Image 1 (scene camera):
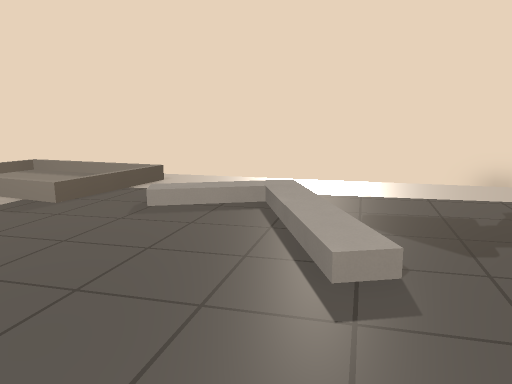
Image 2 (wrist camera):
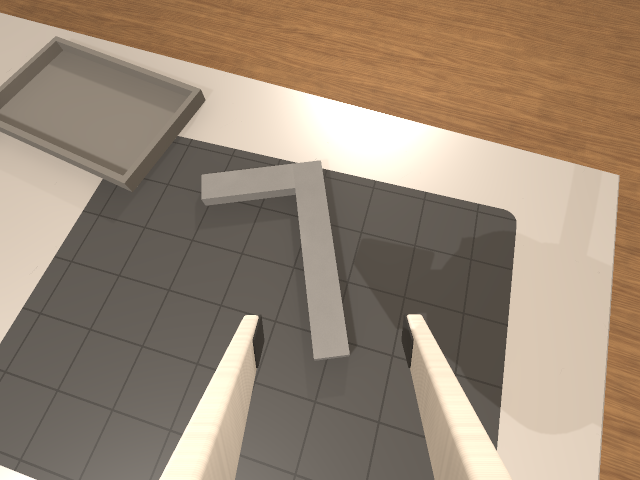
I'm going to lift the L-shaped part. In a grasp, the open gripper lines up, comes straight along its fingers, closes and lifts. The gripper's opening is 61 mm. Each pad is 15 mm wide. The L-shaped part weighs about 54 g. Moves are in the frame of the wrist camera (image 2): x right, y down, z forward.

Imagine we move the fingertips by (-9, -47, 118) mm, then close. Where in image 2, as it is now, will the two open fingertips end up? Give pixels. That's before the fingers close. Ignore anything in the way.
(275, 229) and (355, 228)

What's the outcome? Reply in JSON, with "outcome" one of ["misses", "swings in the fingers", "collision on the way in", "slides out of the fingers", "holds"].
{"outcome": "holds"}

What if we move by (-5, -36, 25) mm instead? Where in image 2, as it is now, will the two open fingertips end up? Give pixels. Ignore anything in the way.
(260, 244) and (380, 243)

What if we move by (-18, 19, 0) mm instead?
(222, 370) and (360, 370)
